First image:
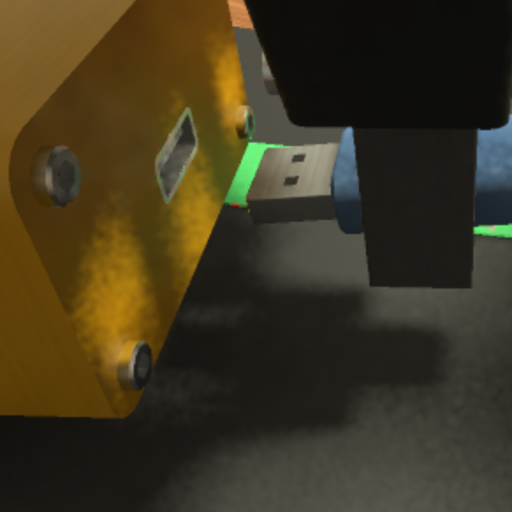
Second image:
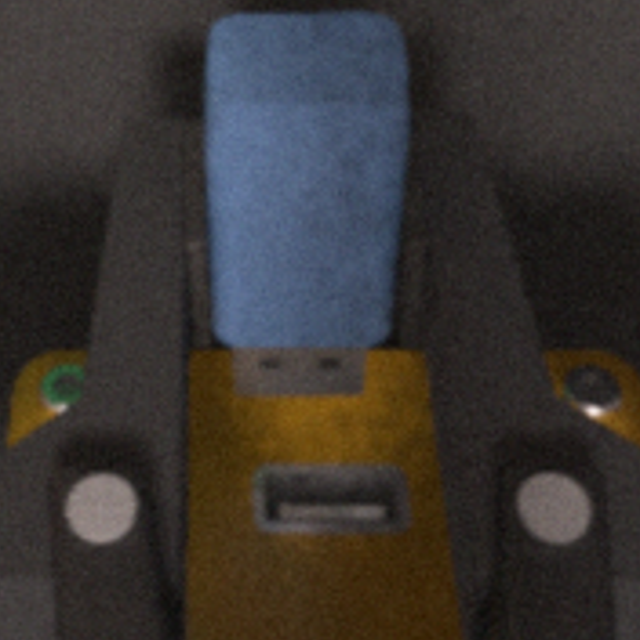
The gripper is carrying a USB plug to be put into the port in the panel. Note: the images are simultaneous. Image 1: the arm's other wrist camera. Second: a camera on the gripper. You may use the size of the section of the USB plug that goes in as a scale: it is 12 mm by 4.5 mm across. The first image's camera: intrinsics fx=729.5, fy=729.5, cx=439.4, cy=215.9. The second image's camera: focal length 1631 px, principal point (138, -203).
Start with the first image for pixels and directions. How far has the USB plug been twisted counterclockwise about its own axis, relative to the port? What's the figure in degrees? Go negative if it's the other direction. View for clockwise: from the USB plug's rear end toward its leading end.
0
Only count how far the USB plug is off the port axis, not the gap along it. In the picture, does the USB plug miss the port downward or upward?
It misses downward in the picture.
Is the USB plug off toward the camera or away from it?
away
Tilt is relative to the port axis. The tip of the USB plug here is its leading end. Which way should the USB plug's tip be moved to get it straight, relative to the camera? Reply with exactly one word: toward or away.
toward
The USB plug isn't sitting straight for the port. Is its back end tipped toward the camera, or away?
Toward
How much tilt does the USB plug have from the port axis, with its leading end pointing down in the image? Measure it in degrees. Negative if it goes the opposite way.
5
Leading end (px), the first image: (259, 185)
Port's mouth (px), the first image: (177, 154)
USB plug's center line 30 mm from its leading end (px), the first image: (474, 170)
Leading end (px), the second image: (297, 374)
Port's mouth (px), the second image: (331, 498)
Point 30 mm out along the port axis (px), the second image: (335, 287)
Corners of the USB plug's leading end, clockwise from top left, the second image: (233, 353), (360, 352), (364, 396), (234, 396)
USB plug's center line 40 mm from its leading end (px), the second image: (305, 103)
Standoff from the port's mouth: 9 mm
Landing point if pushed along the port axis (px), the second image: (297, 432)
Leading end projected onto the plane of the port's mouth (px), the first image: (195, 184)
